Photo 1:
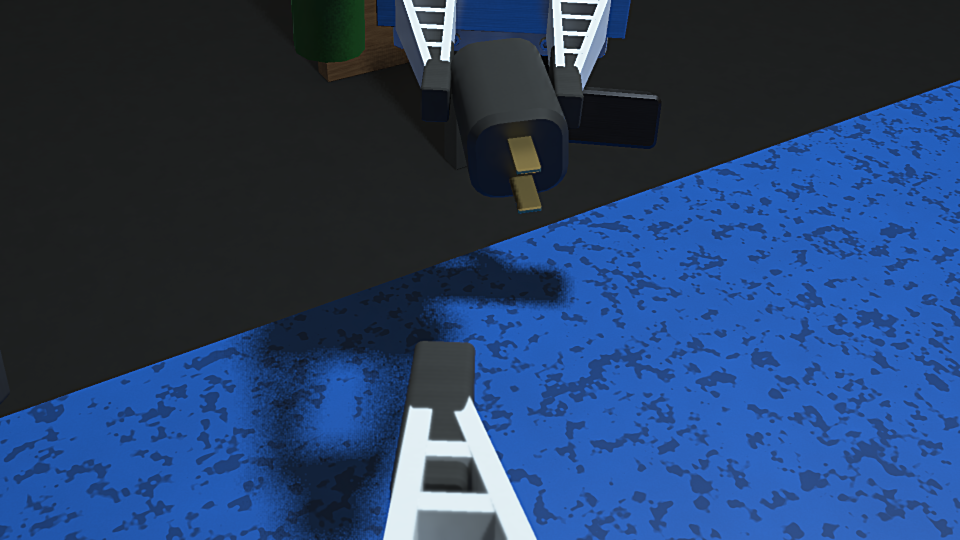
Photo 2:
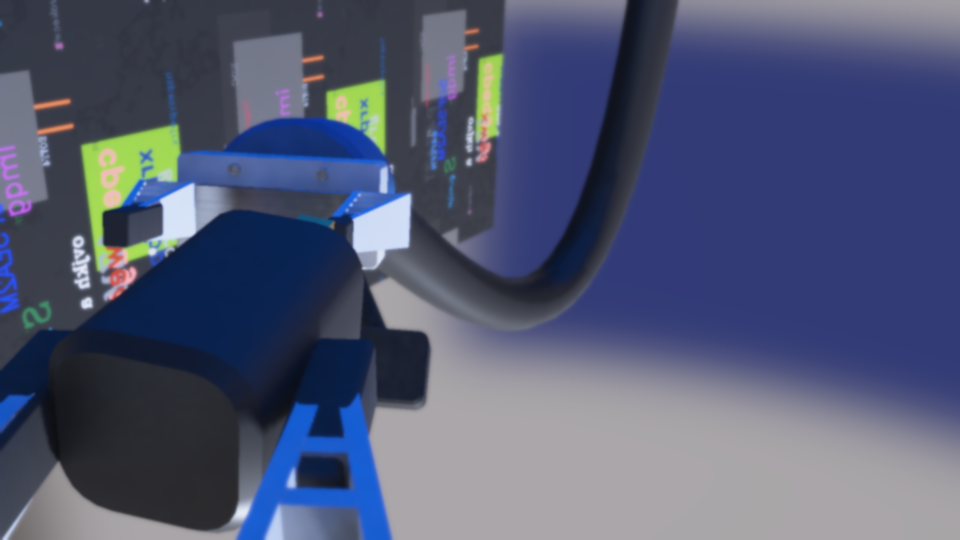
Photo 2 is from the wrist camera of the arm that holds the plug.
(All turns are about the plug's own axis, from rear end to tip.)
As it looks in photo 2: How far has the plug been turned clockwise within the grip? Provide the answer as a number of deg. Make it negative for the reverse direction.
+5.8
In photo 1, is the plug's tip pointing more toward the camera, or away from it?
toward
